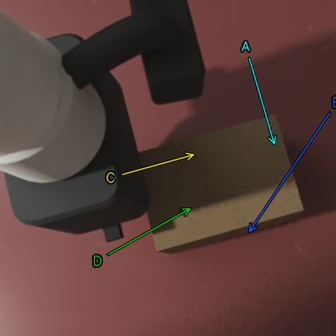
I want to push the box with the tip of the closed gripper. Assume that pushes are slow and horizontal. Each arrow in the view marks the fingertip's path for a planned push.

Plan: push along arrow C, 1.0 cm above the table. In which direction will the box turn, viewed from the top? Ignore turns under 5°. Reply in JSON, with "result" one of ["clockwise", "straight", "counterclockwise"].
{"result": "clockwise"}

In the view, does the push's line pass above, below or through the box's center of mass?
Above it

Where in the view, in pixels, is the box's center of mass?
(220, 188)

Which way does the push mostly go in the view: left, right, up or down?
right

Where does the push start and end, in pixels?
From (121, 174) to (193, 154)
